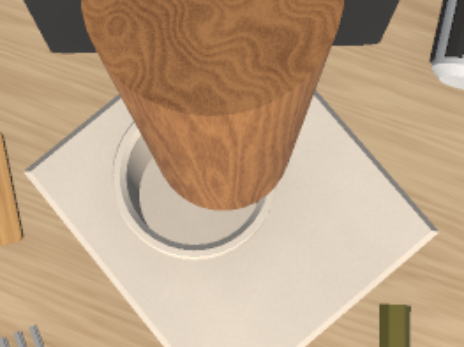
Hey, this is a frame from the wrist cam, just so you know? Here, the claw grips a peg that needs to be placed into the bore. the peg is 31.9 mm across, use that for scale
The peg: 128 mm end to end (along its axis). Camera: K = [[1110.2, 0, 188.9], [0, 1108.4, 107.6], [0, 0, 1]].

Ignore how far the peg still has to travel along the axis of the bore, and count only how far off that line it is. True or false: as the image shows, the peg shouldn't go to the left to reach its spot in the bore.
False

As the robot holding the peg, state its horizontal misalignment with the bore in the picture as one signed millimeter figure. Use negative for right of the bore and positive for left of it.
-7.4 mm

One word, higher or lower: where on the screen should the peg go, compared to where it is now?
lower
